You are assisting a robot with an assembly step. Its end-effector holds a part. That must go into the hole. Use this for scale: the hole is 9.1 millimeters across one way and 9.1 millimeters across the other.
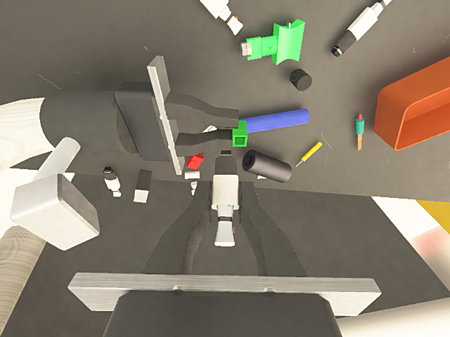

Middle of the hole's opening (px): x=239, y=141
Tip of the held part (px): x=226, y=153
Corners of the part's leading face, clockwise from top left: x=220, y=150, x=231, y=150, x=231, y=156, x=221, y=156
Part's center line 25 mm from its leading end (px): x=225, y=180
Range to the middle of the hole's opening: 17.4 cm
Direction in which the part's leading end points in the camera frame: [0.02, -0.81, 0.58]
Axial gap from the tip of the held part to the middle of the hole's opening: 23.3 mm
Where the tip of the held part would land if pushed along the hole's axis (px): x=226, y=135
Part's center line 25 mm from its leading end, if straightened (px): x=225, y=177
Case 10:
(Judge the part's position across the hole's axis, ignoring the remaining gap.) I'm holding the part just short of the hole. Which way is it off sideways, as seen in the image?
Left.
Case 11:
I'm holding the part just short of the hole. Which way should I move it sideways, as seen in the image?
Right.
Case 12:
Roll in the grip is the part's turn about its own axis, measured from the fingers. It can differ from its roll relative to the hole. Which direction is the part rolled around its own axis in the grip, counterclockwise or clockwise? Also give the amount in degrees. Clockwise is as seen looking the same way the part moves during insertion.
Can't tell exactly from this view: probably between 10° clockwise and 24° counterclockwise. I'd look again from closer, or from another side.
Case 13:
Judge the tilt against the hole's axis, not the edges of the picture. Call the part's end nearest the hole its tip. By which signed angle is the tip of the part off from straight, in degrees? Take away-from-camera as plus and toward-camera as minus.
-7°
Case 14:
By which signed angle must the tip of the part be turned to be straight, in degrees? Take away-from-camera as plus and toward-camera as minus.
+7°
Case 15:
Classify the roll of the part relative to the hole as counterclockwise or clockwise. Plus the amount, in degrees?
Unclear from this view: somewhere between 26° clockwise and 8° counterclockwise. I'd look again from closer, or from another side.
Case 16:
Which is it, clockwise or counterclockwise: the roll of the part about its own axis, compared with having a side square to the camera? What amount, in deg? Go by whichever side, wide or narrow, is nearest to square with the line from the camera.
Can't tell exactly from this view: probably between 11° clockwise and 23° counterclockwise. A closer look or another angle would help.
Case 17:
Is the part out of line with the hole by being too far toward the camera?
Yes
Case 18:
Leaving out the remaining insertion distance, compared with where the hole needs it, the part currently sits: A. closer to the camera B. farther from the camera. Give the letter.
A
